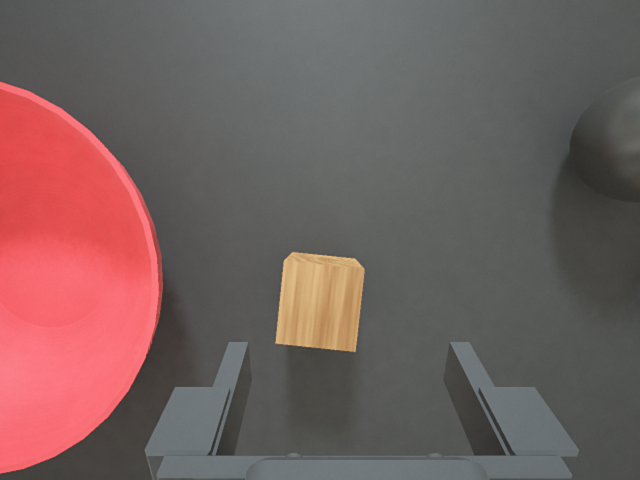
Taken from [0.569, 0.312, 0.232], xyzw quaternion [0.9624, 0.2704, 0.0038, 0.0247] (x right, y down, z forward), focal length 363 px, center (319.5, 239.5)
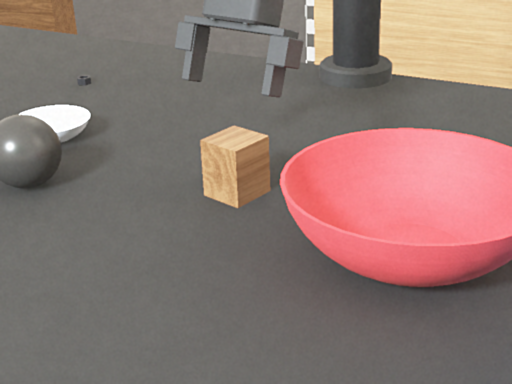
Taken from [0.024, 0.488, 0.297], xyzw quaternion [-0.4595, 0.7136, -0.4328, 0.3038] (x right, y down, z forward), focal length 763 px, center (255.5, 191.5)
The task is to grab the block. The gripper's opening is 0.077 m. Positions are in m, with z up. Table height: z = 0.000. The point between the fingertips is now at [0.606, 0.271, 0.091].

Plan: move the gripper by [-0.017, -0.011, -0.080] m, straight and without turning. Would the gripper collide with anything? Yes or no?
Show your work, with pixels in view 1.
Path of the gripper's tip: [347, 359] to [306, 311]
Height above the table: 0.091 m to 0.011 m
Nothing is in the way.
Answer: No

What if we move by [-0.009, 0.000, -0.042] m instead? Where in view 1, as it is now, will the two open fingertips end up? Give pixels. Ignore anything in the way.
[251, 319] and [402, 318]

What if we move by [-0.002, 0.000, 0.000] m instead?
[245, 356] and [440, 356]

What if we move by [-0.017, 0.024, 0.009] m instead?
[238, 290] and [448, 290]

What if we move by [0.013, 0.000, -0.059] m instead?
[291, 331] and [429, 331]

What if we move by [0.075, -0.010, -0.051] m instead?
[378, 410] and [520, 410]

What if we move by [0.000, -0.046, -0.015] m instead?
[203, 434] and [377, 434]

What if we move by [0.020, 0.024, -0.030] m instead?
[325, 314] and [486, 314]

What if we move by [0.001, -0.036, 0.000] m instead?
[205, 435] and [398, 435]
